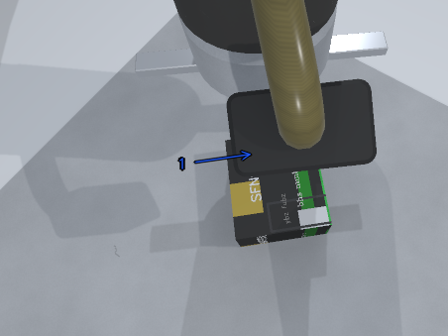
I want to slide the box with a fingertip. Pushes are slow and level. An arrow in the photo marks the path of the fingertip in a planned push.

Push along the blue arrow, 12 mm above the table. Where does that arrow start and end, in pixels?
From [195, 162] to [249, 154]

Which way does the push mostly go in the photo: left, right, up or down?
right

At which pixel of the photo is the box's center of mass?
[276, 187]

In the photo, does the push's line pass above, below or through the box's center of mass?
Above it

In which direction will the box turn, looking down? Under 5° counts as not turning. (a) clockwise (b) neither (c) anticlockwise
a
